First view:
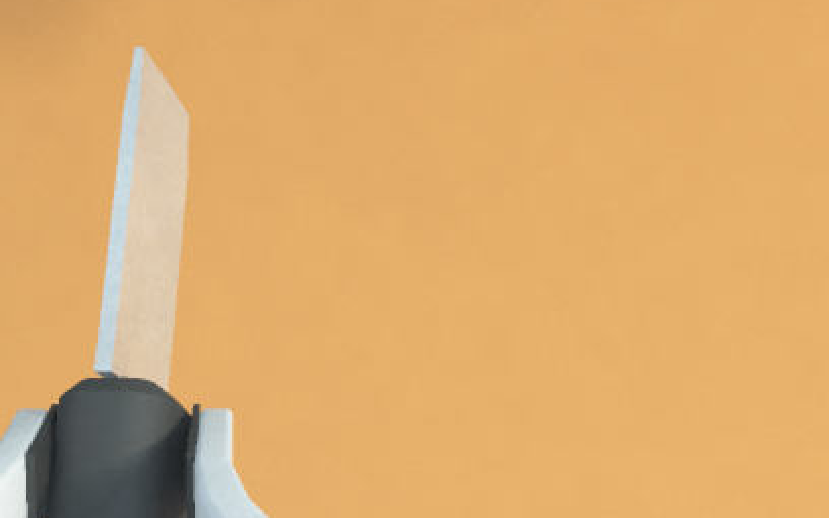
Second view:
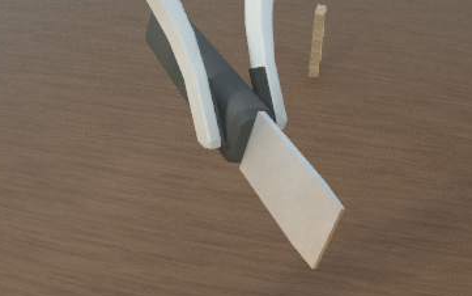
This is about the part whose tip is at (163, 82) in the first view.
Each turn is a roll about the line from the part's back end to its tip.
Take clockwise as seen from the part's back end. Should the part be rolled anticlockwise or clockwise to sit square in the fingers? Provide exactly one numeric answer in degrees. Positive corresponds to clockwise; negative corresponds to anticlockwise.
16

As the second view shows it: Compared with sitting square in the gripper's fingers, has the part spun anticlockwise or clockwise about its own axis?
Clockwise

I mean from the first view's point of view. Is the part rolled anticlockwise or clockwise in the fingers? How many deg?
Anticlockwise, 16 degrees

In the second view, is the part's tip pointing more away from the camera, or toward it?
Toward

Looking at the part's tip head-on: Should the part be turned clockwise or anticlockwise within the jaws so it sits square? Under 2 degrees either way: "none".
Anticlockwise
